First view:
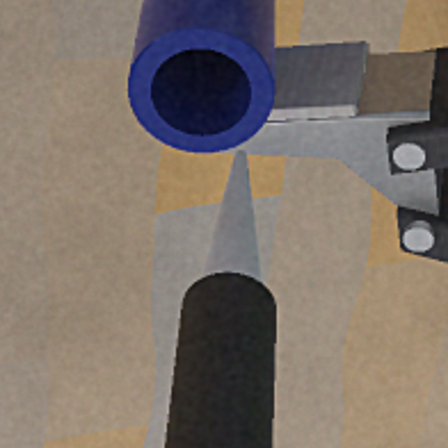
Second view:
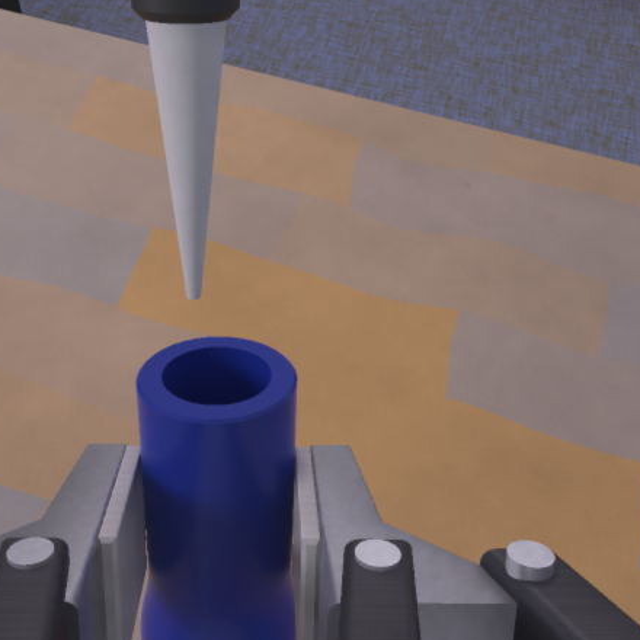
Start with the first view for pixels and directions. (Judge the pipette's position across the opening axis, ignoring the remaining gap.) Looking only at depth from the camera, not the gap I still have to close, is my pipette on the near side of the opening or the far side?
It's on the far side.
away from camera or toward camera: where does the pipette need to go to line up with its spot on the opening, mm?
toward camera, 0.7 mm
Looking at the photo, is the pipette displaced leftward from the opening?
No
